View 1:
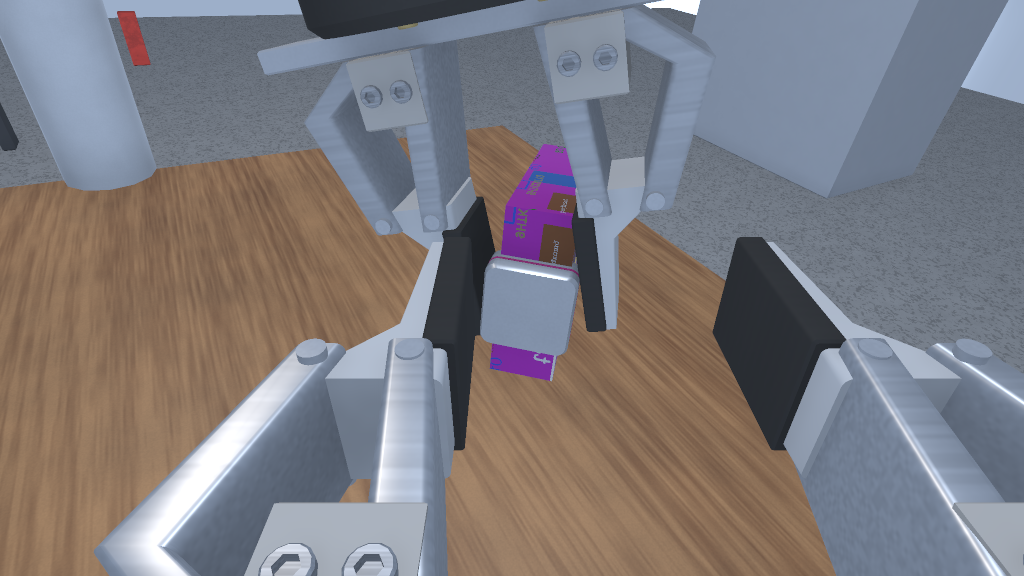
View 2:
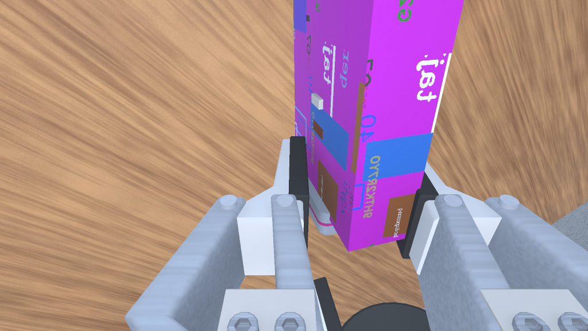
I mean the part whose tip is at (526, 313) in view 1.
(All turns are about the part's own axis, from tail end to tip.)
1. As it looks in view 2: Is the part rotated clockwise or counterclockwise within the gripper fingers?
counterclockwise
